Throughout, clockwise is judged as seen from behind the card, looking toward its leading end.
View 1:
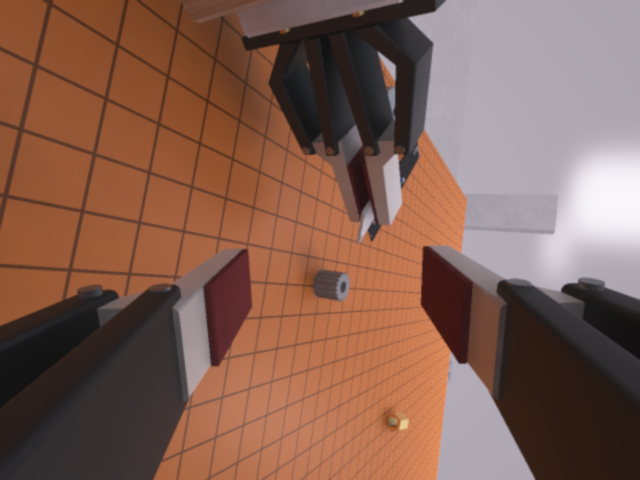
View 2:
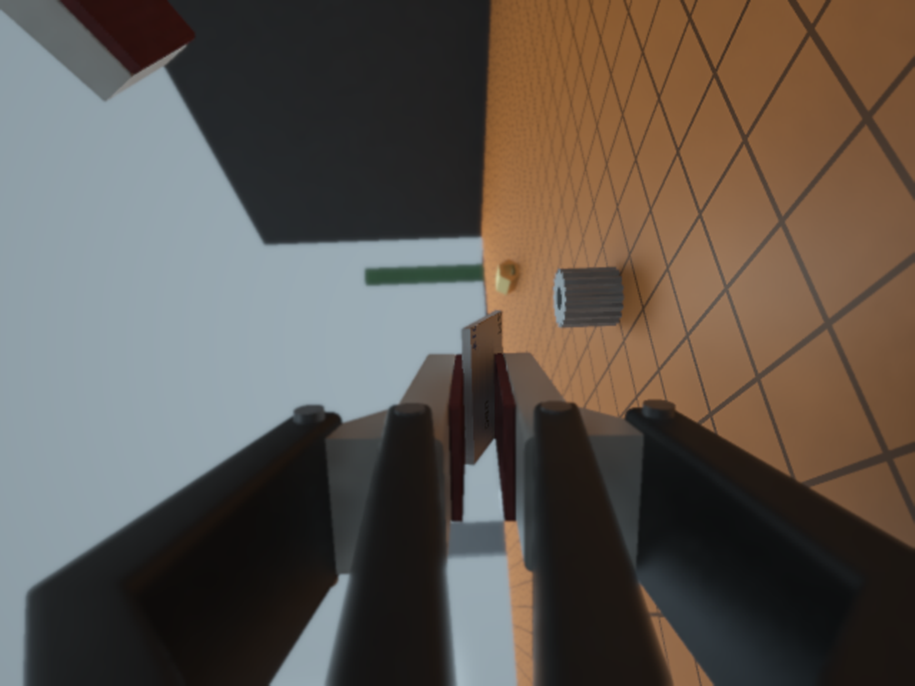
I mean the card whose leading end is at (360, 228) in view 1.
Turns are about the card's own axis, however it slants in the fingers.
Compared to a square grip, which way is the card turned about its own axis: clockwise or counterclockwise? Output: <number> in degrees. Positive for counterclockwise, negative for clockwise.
20
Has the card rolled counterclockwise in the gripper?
Yes
